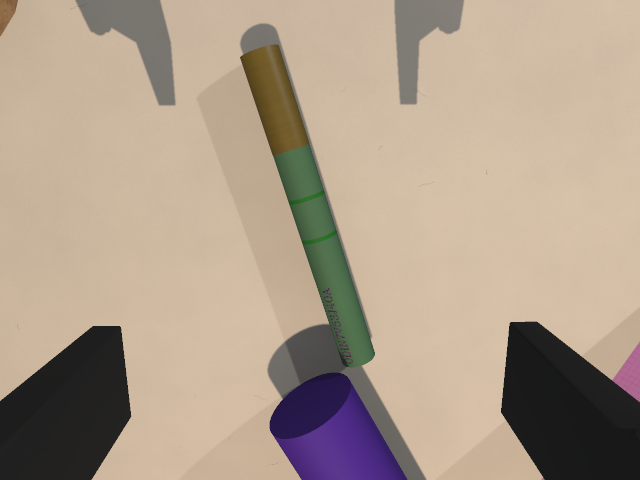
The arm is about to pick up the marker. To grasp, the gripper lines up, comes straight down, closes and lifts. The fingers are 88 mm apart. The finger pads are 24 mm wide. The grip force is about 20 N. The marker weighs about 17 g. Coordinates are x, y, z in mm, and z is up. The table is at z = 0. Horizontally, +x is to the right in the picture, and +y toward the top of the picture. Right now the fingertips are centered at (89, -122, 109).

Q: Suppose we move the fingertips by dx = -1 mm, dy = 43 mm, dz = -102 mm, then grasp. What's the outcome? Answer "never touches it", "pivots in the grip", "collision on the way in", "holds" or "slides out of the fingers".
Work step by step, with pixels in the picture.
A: Open fingertips: (207, 154) and (417, 153)
Their height above the table: 7 mm
Way in: clear.
The fingers overlap it by 9 mm from their tips.
Width at the pads: 20 mm
Once gripped, the pads press on it head-on.
Weight: about 17 g
Center of mass: (312, 216), 28 mm horizontally from the middle of where it's gripped
The pads can hold that.
Answer: holds
